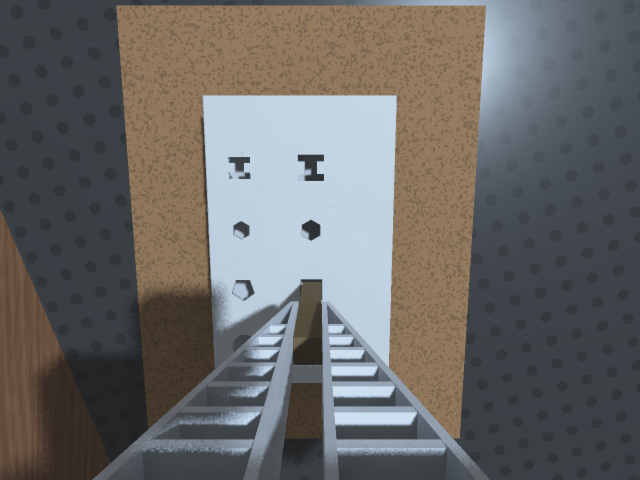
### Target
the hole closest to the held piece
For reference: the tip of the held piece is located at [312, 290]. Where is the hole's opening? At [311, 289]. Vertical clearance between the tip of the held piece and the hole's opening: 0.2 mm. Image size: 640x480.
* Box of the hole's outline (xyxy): [300, 279, 321, 300]
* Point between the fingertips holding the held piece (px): [310, 314]
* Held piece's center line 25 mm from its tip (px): [310, 309]
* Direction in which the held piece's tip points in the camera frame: [0.00, -0.15, 0.99]
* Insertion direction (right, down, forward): [0.00, -0.15, 0.99]
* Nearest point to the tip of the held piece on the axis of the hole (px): [311, 289]
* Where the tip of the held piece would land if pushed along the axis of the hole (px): [312, 290]

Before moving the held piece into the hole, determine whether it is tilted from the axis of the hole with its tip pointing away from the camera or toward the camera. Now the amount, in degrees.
0°
